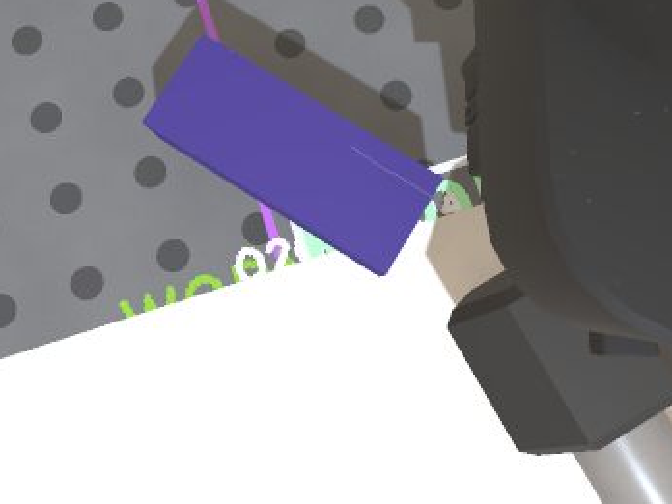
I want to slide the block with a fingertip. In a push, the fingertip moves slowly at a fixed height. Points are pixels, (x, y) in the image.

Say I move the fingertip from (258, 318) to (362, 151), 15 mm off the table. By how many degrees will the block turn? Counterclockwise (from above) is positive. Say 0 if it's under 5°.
51
